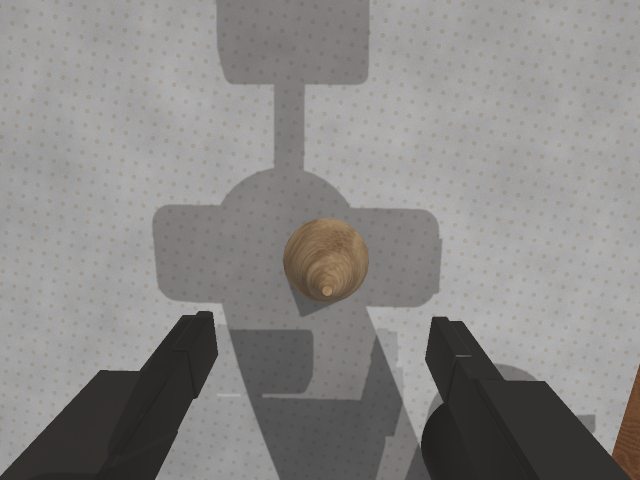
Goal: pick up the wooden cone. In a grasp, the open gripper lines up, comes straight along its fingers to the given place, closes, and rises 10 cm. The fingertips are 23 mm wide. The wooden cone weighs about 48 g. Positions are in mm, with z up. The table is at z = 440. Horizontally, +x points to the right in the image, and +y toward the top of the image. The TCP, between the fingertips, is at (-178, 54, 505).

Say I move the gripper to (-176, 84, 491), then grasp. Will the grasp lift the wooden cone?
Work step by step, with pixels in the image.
Open fingertips: (228, 268) and (425, 272)
Their height above the table: 51 mm
Way in: clear.
The fingers overlap it by 29 mm from their tips.
Width at the pads: 23 mm
Once gripped, the pads press on it about 20° from head-on.
Weight: about 48 g
Center of mass: (326, 266)
The pads can hold that.
Answer: Yes.
